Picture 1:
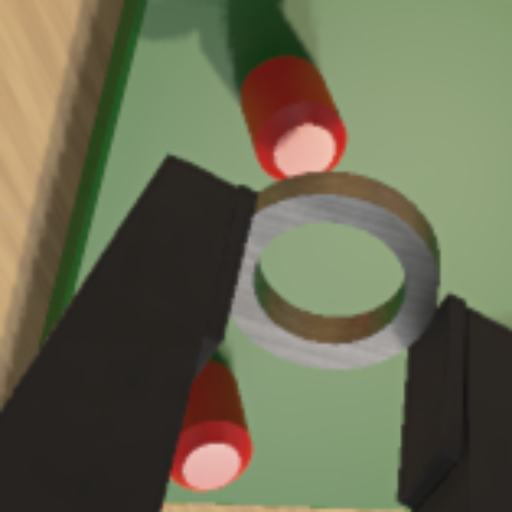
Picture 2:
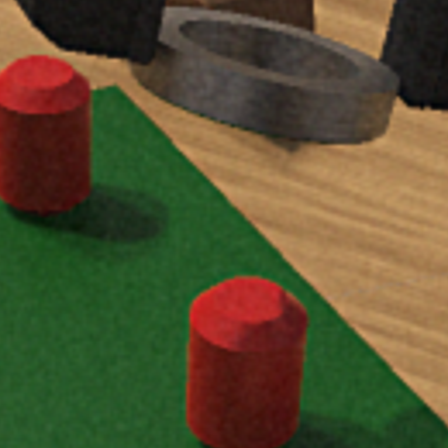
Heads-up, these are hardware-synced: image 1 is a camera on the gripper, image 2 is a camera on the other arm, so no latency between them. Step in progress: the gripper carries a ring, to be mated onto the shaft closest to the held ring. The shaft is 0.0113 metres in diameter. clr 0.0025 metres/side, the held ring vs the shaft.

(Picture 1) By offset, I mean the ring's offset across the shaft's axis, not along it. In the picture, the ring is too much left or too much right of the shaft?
Too much left
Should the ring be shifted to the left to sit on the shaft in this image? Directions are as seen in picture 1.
No
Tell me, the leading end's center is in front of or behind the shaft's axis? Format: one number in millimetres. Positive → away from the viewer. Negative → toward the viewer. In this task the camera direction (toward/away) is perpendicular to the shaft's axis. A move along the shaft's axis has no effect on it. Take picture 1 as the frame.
1
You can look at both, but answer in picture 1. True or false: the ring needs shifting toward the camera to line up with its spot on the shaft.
True
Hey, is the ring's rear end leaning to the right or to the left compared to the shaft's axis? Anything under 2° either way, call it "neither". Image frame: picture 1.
Left
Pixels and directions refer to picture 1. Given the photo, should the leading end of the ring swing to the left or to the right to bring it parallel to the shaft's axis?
Left
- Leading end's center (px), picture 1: (333, 257)
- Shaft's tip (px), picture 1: (304, 151)
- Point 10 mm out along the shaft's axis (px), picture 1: (321, 195)
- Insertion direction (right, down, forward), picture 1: [-0.27, -0.36, 0.89]
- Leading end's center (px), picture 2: (258, 99)
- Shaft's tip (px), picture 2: (250, 299)
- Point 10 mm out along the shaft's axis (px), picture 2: (256, 209)
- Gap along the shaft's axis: 20 mm
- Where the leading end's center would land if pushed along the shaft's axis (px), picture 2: (245, 289)
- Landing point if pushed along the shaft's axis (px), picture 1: (298, 162)
